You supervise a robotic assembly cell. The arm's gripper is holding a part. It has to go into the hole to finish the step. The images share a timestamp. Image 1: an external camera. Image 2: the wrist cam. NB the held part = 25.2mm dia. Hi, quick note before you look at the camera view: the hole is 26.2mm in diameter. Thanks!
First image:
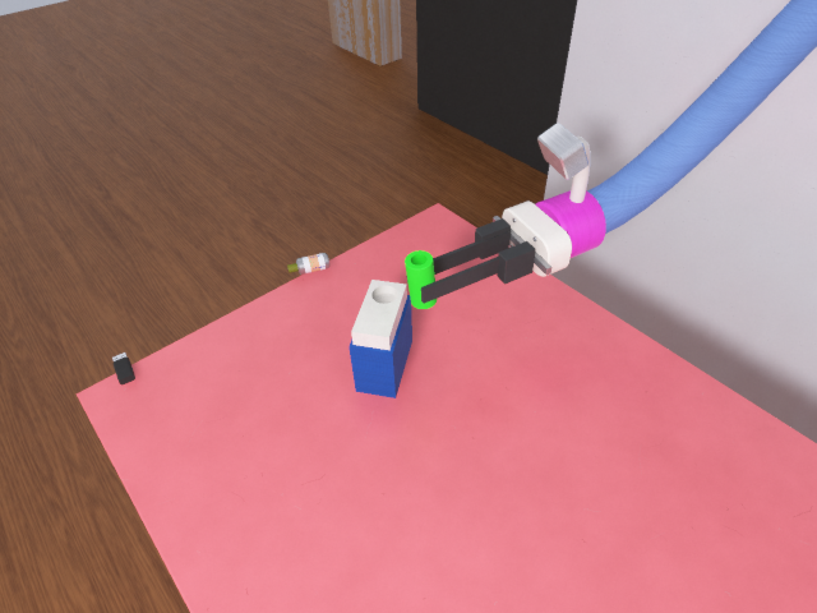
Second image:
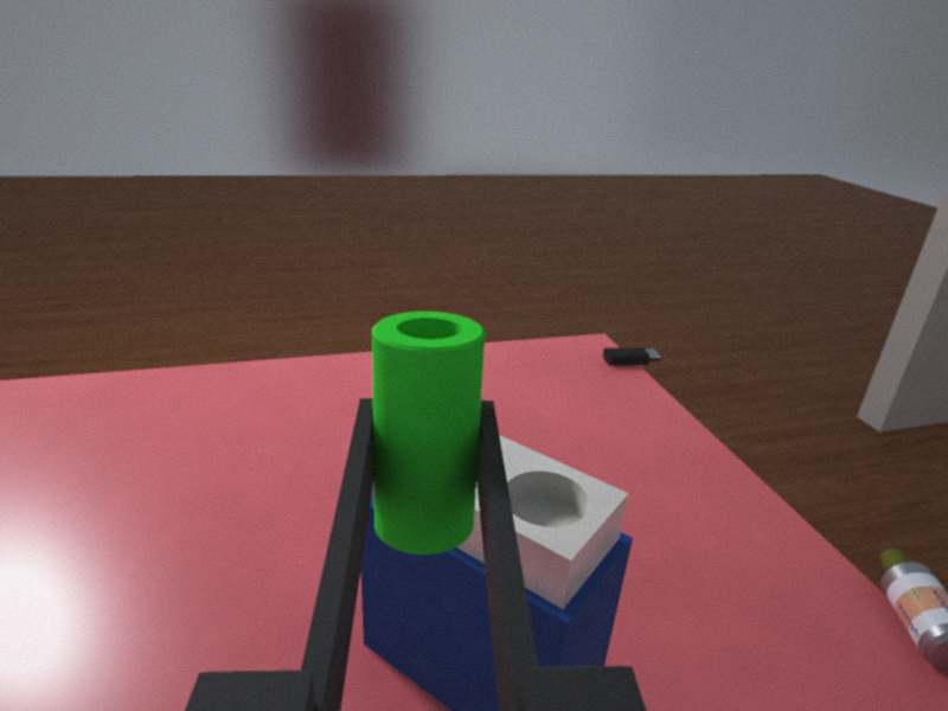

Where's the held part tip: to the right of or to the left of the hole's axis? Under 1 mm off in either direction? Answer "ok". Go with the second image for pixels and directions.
left

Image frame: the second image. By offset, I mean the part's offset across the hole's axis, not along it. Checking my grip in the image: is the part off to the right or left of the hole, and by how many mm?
Left, 32.8 mm

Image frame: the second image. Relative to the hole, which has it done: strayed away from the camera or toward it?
toward

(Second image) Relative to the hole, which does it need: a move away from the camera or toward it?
away

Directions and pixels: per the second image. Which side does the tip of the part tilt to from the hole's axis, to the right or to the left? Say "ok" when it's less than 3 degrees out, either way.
ok

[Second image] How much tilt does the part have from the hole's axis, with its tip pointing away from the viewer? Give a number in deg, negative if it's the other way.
-5

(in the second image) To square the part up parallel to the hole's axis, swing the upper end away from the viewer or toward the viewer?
toward

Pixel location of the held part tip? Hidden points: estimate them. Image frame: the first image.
[423, 299]

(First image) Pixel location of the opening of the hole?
[384, 294]

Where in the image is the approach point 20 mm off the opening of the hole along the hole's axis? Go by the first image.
[383, 279]

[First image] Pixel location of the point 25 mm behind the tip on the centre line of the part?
[421, 281]

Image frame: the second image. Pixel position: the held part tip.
[424, 521]

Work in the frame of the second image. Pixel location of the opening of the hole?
[545, 497]

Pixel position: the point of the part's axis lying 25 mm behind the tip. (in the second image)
[426, 435]

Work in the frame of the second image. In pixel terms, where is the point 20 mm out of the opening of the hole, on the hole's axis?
[553, 442]

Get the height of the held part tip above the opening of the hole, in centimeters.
1.24

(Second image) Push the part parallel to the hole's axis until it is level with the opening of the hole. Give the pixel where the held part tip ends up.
[423, 558]

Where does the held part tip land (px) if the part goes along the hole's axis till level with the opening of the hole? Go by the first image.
[424, 308]

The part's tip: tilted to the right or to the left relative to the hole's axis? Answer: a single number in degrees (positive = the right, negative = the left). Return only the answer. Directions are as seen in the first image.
5

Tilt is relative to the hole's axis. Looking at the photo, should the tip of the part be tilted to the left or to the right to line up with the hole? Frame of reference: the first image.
To the left.
